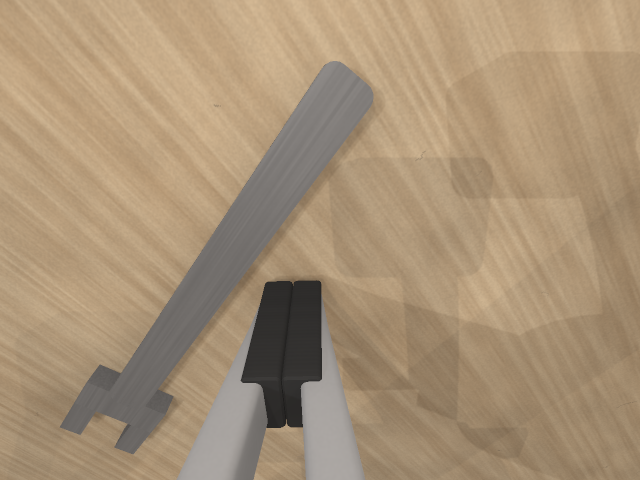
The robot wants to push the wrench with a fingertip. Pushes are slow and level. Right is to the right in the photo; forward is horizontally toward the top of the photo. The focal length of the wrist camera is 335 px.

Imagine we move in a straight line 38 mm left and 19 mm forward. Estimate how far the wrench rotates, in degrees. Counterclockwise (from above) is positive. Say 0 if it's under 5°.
24

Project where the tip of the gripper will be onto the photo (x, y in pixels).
(164, 251)

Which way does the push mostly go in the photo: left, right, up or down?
left
